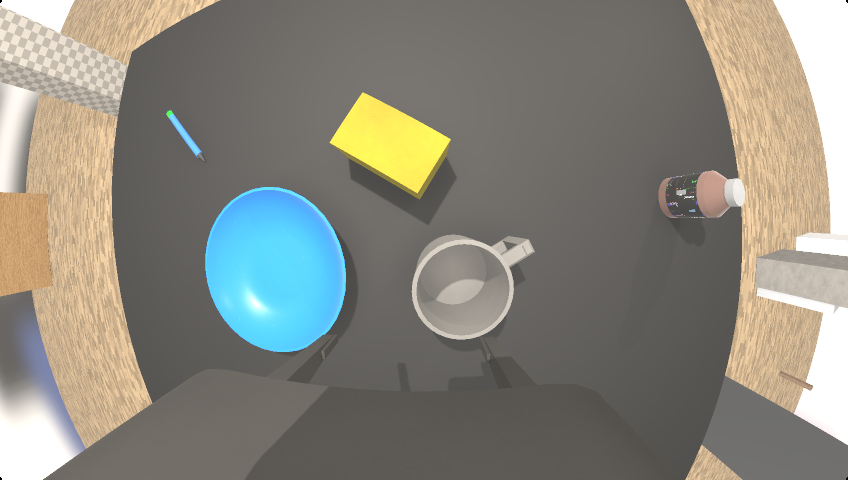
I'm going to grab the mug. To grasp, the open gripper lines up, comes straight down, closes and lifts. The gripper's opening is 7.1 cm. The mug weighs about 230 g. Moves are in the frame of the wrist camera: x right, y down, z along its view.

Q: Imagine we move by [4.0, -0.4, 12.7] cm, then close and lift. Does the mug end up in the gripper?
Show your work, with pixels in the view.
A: Open fingertips: [419, 290] and [497, 289]
Their height above the table: 5.1 cm
Way in: a finger hits the mug at [511, 300].
Answer: No.
